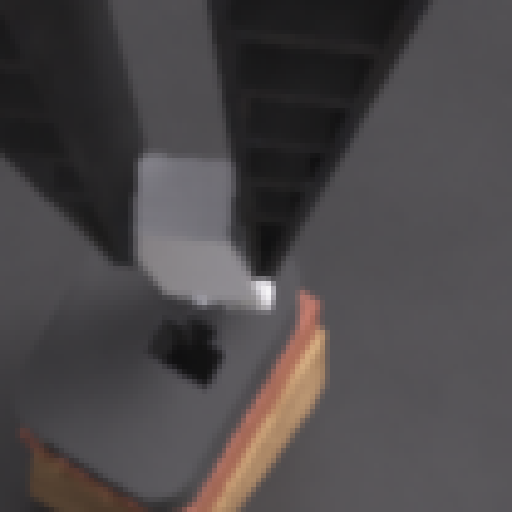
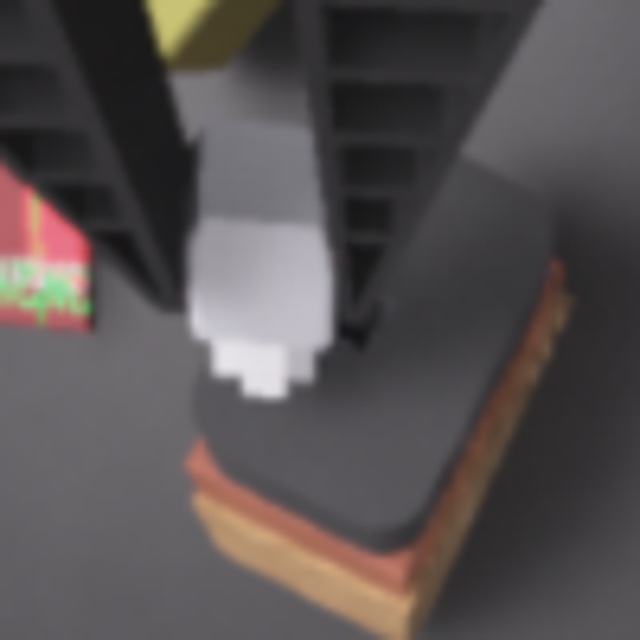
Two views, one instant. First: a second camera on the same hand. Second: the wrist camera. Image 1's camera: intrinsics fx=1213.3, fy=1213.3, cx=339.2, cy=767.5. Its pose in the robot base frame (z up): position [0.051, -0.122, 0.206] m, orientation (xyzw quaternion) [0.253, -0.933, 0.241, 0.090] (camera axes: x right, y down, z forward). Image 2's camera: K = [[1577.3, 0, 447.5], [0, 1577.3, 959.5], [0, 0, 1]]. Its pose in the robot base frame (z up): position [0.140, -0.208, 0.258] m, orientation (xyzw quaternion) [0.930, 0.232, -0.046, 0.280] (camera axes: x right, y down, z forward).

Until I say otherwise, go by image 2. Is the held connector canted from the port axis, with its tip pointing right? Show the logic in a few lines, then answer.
Tip at (265, 350)
30 mm back along its center line: (264, 225)
If it were straight, that would be at (238, 249)
The difference has a component of 30.1 px right
At about 9.92 px/mm, that's 30.1 / 9.92 = 3.0 mm
Its tail end leans asin(3.0 / 30) = 6° that way, so its tip points left
Final answer: no

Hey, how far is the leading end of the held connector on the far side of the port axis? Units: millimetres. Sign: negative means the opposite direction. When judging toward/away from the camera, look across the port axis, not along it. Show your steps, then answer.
Image 2: tip at (265, 350), port at (334, 305)
Image 1: tip at (233, 285), port at (185, 353)
Let g be the gap along the axis, d the offset away from image 2's camera, and s the offset to the right in image 2
s ≈ -9.3 mm
In image 2 it looks -4.1 mm out along the axis: 0.34 g + 0.94 d + 0.06 s = -4.1
In image 1 it looks 7.1 mm out along the axis: 0.29 g - 0.94 d + 0.2 s = 7.1
Solving: g = 8.6 mm, d = -6.9 mm
Final answer: -6.9

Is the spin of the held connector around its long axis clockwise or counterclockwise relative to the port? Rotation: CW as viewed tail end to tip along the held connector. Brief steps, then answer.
Across its tip, its midline runs from (216, 347) to (313, 354)
Matched to the port, that would run from (221, 327) to (308, 374)
So it's rolled about 25° counterclockwise
Final answer: counterclockwise

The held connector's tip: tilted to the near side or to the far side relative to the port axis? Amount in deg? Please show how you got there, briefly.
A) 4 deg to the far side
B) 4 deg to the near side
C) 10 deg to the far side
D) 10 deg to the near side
Tip at (265, 350)
30 mm back along its center line: (264, 225)
If it were straight, that would be at (238, 249)
The difference has a component of 20.8 px to the far side
At about 10.14 px/mm, that's 20.8 / 10.14 = 2.1 mm
Its tail end leans asin(2.1 / 30) = 4° that way, so its tip points to the near side
Final answer: B

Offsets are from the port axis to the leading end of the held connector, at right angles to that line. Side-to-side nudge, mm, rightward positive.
9.3 mm

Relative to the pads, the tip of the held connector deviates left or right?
left
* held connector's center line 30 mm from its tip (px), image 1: (198, 223)
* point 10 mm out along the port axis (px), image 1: (178, 334)
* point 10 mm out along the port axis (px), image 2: (330, 274)
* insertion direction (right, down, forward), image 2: [-0.03, -0.05, 1.00]
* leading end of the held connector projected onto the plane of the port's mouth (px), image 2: (271, 374)
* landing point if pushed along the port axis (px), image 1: (236, 303)
